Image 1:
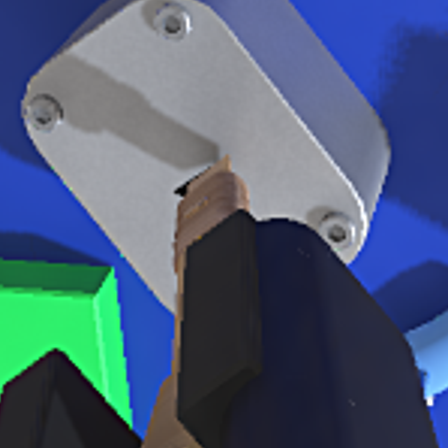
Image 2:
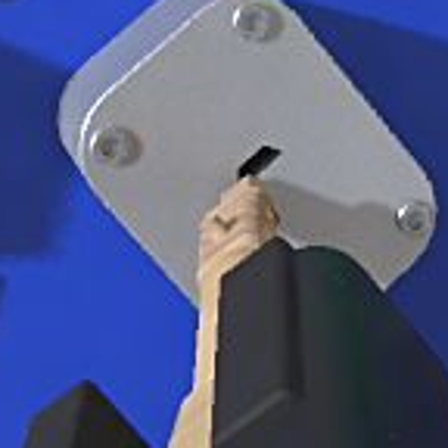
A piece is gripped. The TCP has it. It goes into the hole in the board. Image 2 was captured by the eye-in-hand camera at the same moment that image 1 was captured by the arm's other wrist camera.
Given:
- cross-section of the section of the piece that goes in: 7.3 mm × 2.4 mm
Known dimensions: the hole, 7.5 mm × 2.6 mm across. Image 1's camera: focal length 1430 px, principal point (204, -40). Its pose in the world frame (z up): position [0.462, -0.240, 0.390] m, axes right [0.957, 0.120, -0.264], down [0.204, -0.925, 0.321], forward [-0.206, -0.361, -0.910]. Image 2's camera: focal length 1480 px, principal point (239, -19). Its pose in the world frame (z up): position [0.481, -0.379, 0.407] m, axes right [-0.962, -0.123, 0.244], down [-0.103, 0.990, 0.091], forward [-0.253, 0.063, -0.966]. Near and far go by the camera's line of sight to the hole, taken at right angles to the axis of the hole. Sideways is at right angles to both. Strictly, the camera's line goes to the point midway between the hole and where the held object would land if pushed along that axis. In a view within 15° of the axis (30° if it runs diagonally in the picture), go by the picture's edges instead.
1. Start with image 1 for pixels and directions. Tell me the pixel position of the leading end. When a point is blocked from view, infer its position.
(213, 174)
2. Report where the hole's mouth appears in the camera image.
(197, 185)
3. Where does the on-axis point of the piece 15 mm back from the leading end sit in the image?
(212, 217)
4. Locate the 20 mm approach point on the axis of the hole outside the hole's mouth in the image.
(156, 258)
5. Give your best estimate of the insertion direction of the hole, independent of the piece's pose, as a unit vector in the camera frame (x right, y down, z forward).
[0.26, -0.32, 0.91]
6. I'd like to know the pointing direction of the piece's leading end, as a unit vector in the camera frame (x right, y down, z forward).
[0.01, -0.21, 0.98]
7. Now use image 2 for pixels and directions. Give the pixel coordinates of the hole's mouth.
(256, 164)
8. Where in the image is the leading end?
(239, 191)
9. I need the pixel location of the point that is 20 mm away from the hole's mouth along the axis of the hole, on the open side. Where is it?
(298, 198)
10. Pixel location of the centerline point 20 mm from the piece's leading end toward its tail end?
(238, 249)
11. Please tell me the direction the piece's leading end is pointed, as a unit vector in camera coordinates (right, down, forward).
[0.01, -0.21, 0.98]
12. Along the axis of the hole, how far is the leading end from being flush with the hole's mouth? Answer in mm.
2 mm
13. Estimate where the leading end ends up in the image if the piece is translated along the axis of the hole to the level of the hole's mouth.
(236, 187)
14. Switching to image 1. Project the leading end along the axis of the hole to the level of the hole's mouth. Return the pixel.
(217, 168)
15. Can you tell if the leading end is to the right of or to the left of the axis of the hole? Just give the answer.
right
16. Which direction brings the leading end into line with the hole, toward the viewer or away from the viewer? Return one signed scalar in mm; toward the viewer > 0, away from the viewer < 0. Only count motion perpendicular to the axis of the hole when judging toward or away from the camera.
-4
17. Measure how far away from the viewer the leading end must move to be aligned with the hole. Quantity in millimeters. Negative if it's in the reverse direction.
4
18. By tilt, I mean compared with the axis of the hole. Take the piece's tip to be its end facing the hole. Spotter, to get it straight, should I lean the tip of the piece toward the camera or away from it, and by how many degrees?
Toward the camera, 13.0°
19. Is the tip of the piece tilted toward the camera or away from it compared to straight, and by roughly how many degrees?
Away from the camera, 13.0°
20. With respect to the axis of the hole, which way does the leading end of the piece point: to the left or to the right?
left
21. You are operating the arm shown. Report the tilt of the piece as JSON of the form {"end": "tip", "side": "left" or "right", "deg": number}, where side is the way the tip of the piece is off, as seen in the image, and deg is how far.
{"end": "tip", "side": "left", "deg": 9.9}
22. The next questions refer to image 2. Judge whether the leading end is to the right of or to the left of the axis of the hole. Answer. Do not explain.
left
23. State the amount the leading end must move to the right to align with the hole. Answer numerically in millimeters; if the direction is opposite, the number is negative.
3
